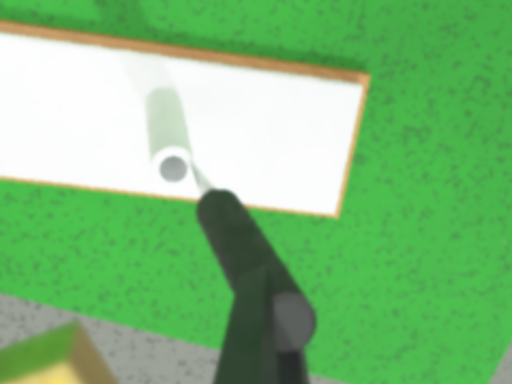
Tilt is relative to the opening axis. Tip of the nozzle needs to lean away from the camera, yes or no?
No

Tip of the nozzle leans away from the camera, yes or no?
Yes

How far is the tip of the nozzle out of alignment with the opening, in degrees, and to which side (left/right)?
4.5 degrees, left

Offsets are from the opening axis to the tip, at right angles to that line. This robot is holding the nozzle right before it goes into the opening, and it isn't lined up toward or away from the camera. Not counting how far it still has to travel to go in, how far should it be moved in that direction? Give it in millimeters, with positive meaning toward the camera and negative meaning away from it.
-1.4 mm

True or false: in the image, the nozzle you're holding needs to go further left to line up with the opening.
True
